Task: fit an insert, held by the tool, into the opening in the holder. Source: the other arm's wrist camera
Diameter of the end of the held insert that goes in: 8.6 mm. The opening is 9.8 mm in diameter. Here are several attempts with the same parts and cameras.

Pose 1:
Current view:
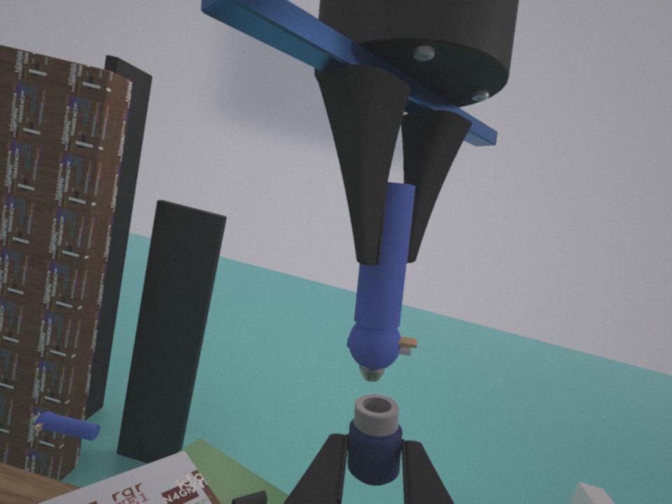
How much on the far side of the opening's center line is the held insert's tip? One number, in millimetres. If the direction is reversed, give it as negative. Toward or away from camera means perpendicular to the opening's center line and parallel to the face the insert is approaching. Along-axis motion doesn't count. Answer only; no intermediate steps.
-1.5
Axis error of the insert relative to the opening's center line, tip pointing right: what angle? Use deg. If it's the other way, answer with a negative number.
-2
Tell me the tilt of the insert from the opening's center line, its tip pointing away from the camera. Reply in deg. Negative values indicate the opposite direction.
-2

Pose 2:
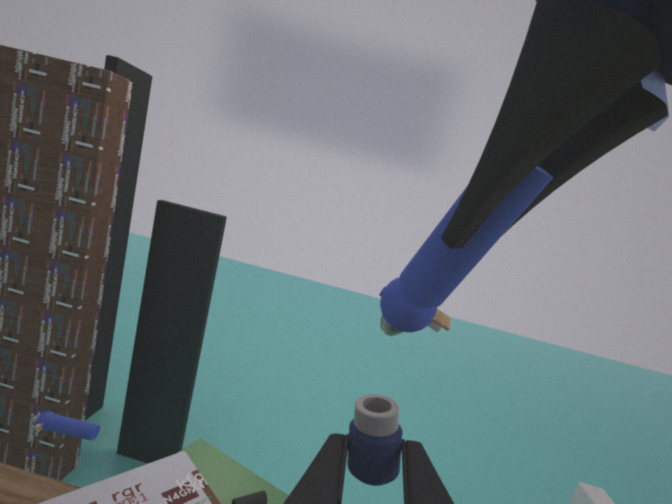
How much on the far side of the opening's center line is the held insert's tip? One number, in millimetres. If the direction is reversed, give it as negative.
-1.4
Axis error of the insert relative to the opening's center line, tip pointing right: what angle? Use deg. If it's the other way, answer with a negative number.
-29
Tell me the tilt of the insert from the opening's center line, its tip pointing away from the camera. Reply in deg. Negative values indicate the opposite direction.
21

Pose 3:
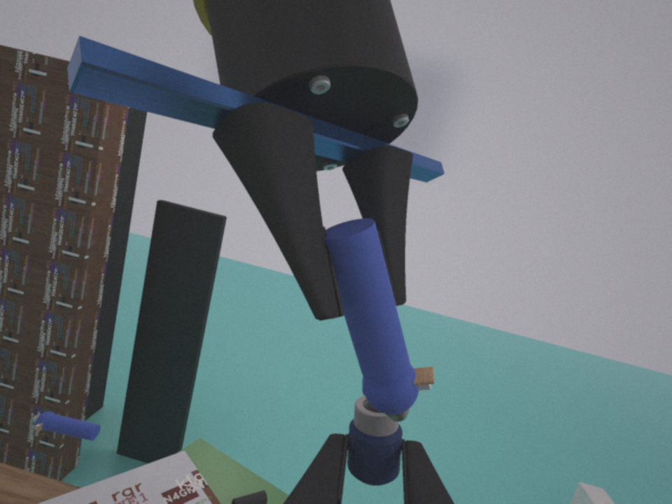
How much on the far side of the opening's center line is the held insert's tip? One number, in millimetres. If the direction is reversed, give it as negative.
-6.4
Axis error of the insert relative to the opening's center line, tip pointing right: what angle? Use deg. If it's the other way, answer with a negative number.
16
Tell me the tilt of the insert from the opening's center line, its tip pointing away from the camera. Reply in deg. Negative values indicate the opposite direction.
15

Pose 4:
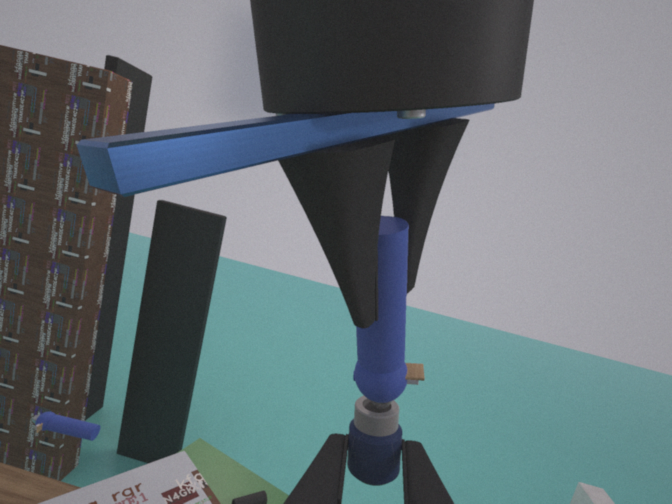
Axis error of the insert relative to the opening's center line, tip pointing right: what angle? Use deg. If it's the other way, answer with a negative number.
3
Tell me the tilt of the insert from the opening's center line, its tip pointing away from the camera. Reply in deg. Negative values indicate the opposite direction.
17

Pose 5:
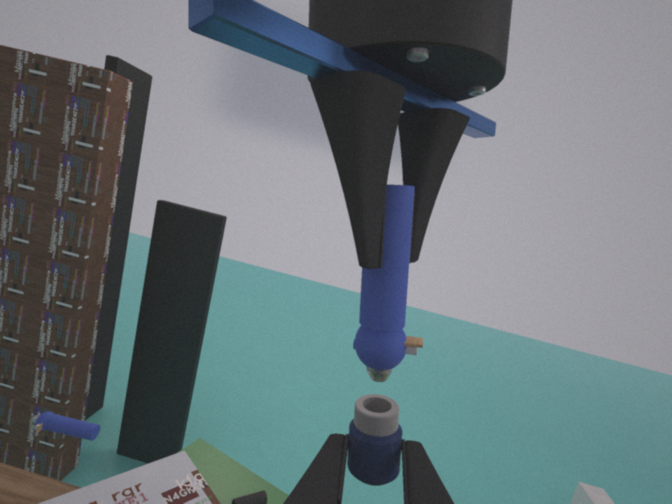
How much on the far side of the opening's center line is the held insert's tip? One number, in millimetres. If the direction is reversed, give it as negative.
0.0
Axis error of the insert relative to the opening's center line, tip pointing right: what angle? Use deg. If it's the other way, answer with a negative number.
0
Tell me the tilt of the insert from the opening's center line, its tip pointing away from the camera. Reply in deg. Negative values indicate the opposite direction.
0

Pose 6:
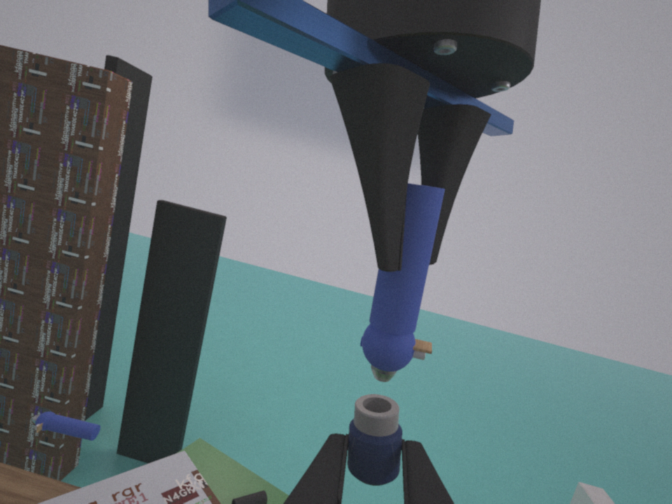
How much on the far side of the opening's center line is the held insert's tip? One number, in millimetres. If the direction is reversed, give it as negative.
-0.8
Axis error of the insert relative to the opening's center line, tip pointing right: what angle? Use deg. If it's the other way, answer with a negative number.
-7
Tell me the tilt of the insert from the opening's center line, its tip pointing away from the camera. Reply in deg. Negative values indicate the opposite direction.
4

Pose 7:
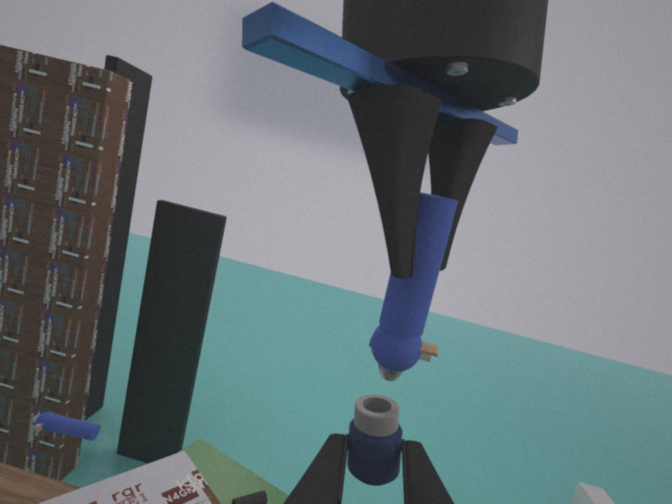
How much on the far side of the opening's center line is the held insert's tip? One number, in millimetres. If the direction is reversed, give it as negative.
5.3
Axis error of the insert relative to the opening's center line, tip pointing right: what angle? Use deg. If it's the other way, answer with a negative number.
-9
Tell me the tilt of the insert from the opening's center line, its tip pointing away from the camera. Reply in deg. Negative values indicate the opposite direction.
5

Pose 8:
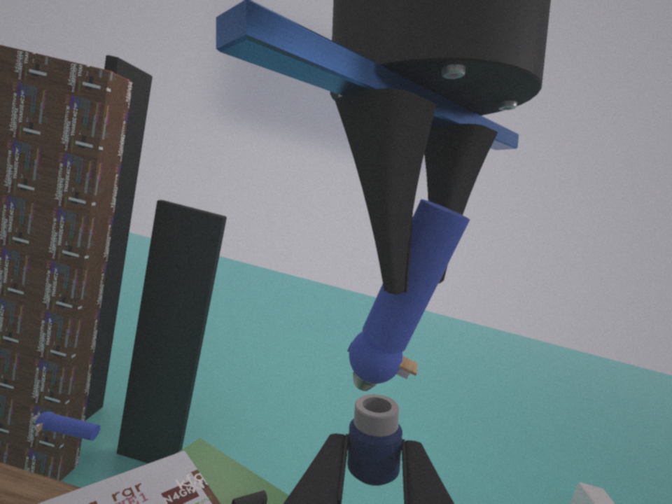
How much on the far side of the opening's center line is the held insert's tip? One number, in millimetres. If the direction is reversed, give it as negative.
-1.4
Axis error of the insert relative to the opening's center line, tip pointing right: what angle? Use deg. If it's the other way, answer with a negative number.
-20
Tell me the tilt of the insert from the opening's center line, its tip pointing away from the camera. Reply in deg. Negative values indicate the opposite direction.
7
